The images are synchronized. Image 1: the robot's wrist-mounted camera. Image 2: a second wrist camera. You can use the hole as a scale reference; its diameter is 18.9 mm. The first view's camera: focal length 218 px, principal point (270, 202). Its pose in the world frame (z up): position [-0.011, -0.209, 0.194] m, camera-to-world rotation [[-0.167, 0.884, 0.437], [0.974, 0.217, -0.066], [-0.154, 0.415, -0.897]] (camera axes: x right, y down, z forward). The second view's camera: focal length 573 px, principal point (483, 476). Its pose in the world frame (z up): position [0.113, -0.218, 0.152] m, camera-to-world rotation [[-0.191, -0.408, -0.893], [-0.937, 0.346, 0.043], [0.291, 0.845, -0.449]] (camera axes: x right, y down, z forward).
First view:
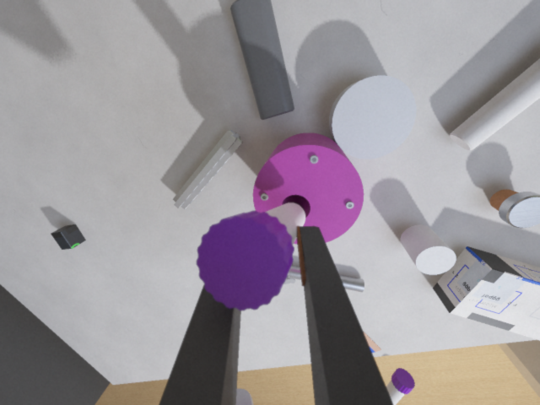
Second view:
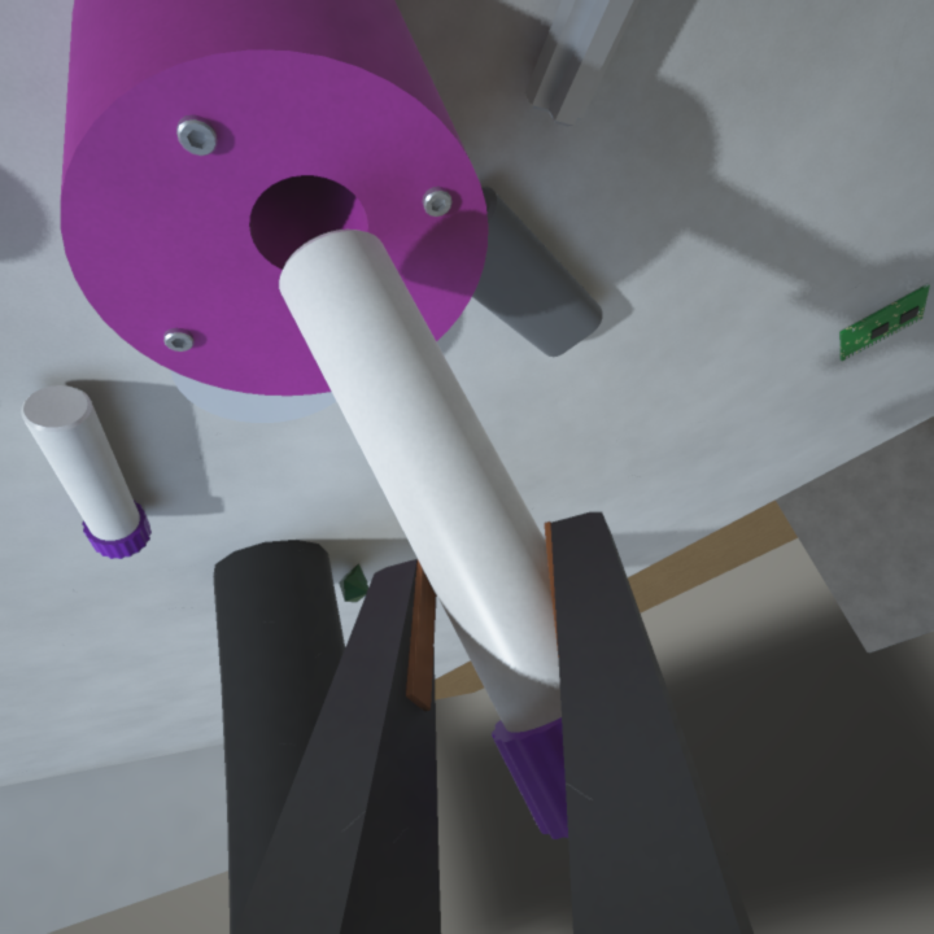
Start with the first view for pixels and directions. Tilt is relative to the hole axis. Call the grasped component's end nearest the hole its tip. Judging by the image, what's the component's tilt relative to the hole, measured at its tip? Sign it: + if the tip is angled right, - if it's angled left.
6°

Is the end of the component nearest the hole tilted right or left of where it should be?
right

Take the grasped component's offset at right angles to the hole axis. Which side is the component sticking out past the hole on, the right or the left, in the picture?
left

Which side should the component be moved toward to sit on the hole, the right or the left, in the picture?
right

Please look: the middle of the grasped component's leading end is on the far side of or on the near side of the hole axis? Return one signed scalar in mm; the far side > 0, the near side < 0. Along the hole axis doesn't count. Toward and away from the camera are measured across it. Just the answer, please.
+0.9

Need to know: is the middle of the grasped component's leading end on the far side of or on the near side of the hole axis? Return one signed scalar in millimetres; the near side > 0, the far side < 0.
-0.9

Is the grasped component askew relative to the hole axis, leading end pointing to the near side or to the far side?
far side

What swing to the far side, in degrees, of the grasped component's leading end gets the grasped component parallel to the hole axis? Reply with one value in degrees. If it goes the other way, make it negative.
-20
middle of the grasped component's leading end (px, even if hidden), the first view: (291, 216)
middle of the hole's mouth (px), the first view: (295, 208)
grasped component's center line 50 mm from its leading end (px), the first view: (273, 233)
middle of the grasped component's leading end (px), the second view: (330, 265)
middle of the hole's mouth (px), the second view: (310, 229)
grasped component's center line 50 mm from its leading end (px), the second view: (484, 553)
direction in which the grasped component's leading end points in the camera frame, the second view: [-0.47, -0.87, 0.13]
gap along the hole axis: 10.8 mm
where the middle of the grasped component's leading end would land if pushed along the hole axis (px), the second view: (319, 220)
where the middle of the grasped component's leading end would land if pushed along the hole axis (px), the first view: (292, 208)

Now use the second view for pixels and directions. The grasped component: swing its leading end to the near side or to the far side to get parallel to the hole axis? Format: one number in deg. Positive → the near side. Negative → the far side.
-17

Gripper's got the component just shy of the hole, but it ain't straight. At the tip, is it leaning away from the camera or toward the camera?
Toward

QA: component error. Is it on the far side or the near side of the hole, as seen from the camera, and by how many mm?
Near side, 1.5 mm
